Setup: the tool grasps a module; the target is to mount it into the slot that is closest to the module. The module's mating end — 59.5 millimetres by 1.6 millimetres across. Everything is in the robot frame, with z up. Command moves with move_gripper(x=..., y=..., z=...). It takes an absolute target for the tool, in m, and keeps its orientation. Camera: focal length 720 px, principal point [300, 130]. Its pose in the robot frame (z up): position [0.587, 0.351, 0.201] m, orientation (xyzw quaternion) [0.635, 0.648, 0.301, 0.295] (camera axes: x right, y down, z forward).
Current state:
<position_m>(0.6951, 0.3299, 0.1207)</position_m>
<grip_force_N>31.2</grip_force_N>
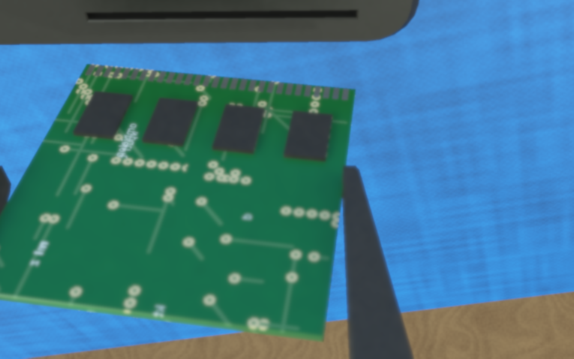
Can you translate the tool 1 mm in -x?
move_gripper(x=0.6941, y=0.3299, z=0.1207)
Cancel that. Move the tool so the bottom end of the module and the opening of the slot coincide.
move_gripper(x=0.6885, y=0.3300, z=0.1078)
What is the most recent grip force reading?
31.2 N
